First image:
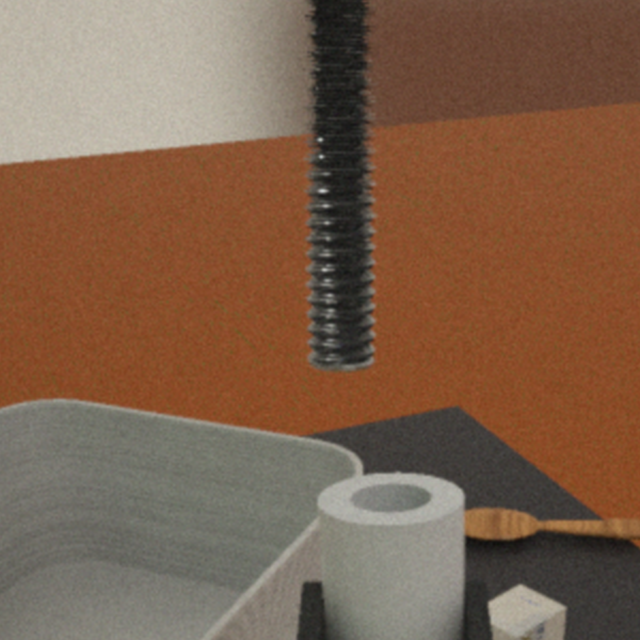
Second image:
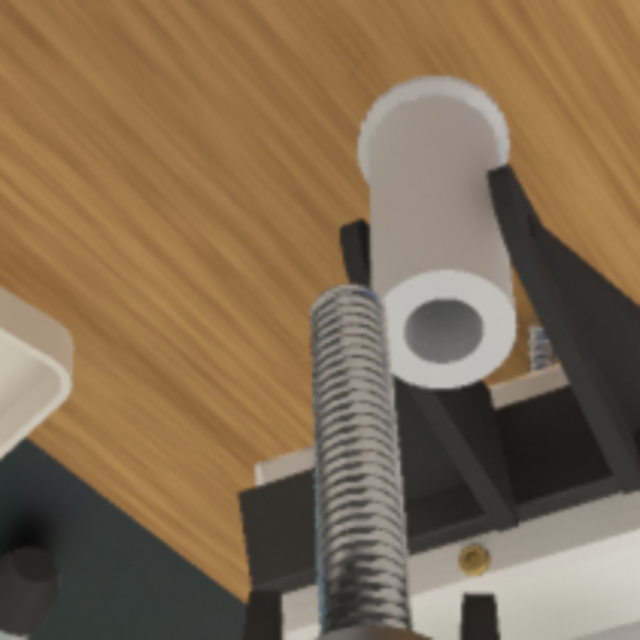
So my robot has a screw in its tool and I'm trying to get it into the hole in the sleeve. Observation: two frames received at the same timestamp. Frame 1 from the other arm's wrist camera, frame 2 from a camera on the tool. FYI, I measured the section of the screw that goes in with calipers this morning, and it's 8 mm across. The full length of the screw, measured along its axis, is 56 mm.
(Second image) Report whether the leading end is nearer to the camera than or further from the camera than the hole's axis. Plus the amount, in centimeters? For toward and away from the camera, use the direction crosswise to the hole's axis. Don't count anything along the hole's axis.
1.14 cm nearer
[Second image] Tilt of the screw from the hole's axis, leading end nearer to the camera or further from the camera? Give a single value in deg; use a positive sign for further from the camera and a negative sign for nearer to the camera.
0
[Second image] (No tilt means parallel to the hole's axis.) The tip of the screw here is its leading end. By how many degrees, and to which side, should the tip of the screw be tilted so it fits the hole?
2° to the right
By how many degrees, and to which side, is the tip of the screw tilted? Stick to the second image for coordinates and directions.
2° to the left
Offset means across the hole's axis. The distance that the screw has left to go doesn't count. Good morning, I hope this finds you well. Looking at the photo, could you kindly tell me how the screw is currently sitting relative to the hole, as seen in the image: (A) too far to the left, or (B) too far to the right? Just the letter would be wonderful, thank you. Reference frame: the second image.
A
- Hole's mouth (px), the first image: (390, 497)
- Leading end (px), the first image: (341, 364)
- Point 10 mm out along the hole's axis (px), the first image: (388, 409)
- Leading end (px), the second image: (348, 313)
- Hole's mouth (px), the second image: (443, 331)
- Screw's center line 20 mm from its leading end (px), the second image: (355, 444)
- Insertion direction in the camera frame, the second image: [0.01, -0.77, 0.64]
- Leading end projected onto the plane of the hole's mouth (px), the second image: (349, 247)
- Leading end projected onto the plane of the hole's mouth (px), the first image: (345, 457)
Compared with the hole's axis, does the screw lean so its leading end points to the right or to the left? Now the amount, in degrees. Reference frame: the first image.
2 degrees left
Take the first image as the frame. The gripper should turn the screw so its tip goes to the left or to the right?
So the tip goes to the right.
